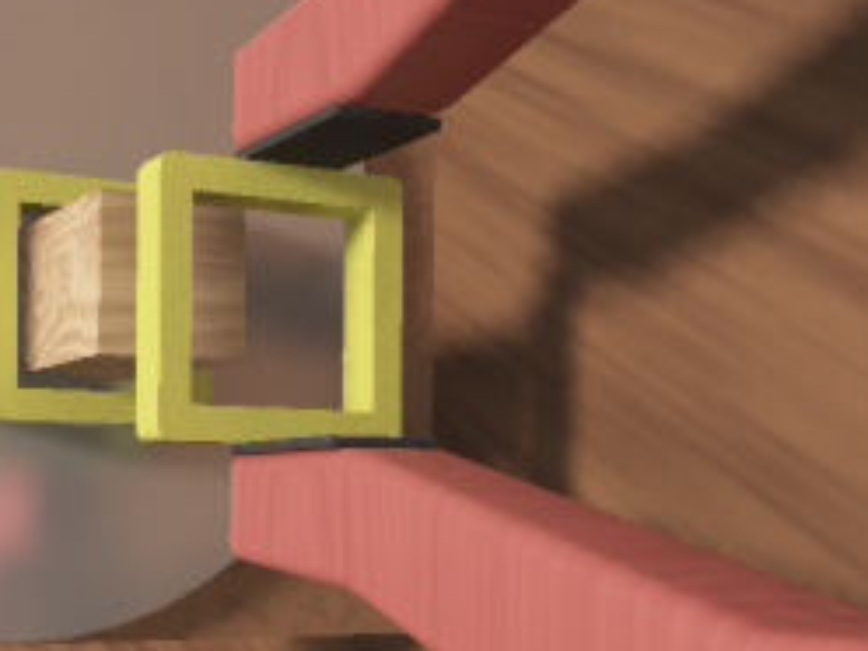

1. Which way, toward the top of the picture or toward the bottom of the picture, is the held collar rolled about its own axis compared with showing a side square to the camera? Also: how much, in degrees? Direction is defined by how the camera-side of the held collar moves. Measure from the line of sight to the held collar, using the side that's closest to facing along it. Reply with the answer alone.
16.3 degrees up
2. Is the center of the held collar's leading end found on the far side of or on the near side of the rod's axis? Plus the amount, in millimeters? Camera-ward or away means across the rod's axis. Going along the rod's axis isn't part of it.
7 mm to the far side
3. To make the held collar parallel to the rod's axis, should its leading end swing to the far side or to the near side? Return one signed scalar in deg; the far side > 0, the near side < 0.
0.0
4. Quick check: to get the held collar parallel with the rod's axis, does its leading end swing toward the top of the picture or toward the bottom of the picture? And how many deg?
0.0 degrees
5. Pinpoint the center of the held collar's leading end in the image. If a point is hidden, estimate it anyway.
(258, 311)
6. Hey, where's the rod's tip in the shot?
(173, 276)
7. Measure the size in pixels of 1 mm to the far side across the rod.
9.3
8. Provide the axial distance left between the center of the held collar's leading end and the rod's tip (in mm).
2
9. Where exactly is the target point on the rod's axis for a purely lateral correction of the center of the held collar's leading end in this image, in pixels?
(182, 273)
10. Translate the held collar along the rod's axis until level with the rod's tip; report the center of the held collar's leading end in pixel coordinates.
(248, 313)
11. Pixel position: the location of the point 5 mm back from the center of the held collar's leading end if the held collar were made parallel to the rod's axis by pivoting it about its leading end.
(285, 304)
